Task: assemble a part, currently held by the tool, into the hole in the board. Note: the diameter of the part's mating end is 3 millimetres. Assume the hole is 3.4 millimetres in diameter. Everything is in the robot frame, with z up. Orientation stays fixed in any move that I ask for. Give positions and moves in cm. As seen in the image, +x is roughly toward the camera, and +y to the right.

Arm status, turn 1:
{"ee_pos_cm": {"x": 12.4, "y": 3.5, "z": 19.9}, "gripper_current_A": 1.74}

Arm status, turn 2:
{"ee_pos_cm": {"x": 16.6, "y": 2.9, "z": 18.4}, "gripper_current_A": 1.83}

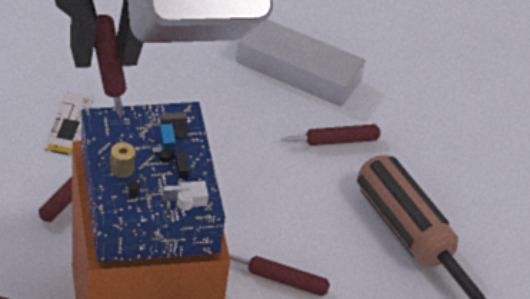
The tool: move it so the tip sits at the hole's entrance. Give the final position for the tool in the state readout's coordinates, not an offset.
{"x": 17.2, "y": 3.0, "z": 17.1}
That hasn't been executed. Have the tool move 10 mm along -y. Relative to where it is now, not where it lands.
{"x": 0.0, "y": -1.0, "z": 0.0}
